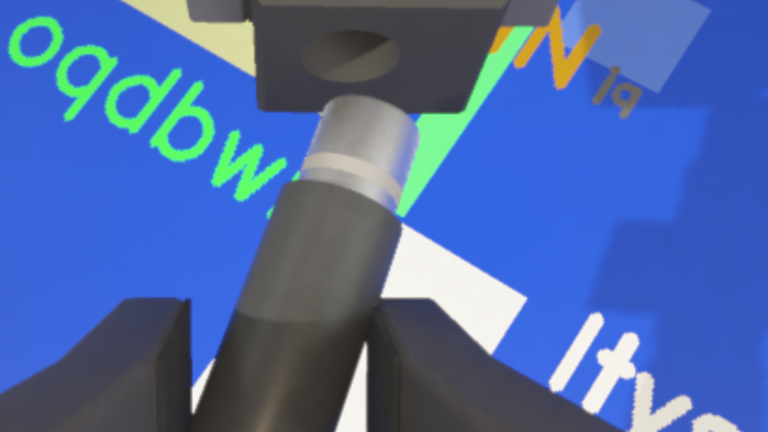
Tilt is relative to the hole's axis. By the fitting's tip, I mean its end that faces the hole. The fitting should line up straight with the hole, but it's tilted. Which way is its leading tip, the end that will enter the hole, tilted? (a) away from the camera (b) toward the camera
a

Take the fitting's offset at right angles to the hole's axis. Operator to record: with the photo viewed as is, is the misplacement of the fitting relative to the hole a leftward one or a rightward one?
Rightward

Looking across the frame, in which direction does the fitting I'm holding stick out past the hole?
To the right.

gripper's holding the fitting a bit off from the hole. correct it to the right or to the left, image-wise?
to the left

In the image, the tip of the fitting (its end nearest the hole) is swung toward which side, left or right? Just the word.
right

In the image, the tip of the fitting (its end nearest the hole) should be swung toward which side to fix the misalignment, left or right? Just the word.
left
